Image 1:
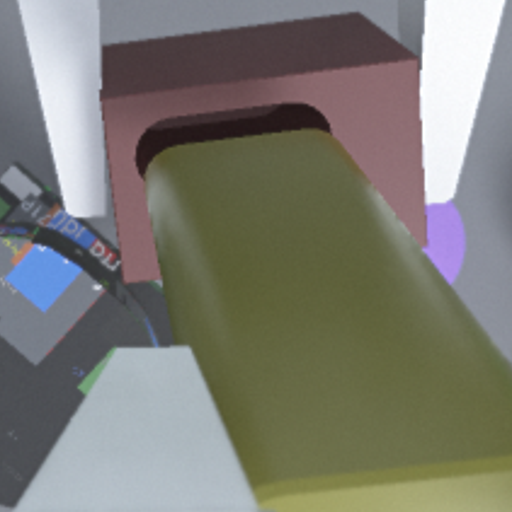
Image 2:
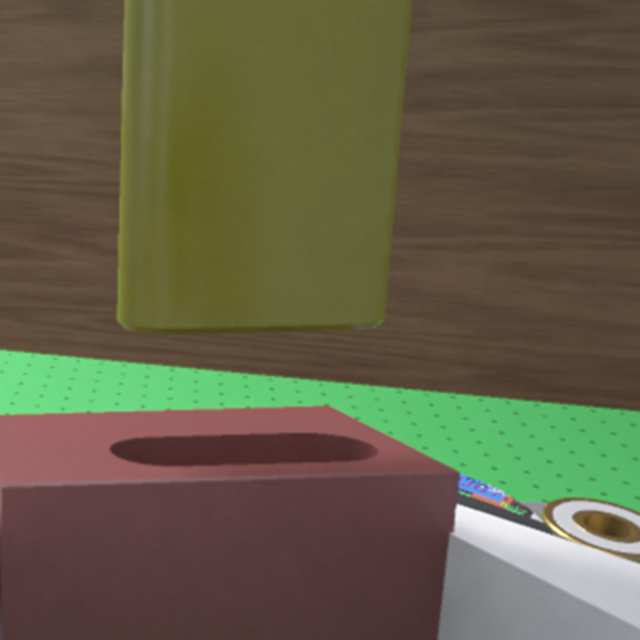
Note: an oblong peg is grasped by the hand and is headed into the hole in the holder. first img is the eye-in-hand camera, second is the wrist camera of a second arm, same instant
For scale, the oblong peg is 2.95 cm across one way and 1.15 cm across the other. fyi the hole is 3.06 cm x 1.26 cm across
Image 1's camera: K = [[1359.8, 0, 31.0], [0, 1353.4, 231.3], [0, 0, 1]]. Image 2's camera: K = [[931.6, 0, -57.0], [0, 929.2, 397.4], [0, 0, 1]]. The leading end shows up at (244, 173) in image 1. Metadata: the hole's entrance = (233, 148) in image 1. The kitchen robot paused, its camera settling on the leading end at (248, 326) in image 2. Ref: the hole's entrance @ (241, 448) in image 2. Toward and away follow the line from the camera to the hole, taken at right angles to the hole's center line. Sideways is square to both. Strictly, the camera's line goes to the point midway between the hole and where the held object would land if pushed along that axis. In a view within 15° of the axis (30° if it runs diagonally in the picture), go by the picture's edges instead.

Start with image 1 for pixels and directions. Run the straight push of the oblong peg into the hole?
Yes. It's lined up and straight, so guide it straight in.
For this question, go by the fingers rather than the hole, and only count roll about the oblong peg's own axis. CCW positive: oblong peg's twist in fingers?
+6.1°
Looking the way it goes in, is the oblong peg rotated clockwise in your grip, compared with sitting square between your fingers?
No
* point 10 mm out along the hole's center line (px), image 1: (241, 166)
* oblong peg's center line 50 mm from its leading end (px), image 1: (301, 296)
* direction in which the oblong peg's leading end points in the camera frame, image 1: [0.02, -0.31, 0.95]
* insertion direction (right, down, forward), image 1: [0.02, -0.31, 0.95]
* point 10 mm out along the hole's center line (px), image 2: (246, 363)
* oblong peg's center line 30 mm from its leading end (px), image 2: (264, 43)
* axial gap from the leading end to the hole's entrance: 14 mm
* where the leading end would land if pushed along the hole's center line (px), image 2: (242, 448)
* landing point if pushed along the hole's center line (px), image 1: (233, 148)
